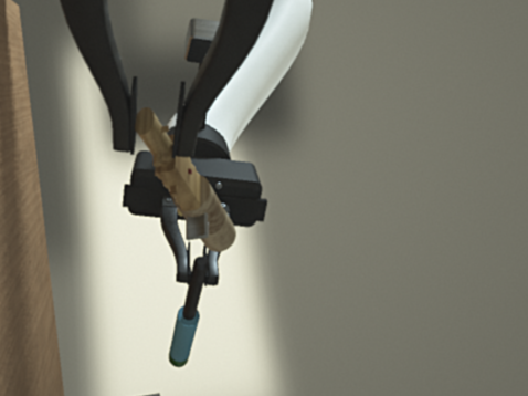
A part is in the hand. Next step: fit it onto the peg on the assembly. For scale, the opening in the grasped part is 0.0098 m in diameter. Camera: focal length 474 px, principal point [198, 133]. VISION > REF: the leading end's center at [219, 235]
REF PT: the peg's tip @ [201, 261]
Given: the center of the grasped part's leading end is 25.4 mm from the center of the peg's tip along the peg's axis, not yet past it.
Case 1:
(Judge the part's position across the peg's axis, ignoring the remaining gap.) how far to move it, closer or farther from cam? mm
closer, 2 mm

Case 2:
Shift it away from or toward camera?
Toward

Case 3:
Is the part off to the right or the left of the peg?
It's off to the right.

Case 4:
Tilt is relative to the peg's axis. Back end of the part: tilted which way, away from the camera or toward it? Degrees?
Toward the camera, 17°

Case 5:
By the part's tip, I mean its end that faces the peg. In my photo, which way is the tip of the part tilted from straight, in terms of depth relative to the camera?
Away from the camera

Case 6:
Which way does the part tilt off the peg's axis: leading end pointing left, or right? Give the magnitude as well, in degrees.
21° right

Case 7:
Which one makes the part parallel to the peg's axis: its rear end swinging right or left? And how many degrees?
21° right
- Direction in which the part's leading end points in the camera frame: [0.29, 0.56, 0.78]
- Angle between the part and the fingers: 24°
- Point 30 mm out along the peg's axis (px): [209, 230]
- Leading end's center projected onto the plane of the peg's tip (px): [212, 261]
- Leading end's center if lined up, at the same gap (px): [207, 235]
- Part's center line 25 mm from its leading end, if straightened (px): [227, 206]
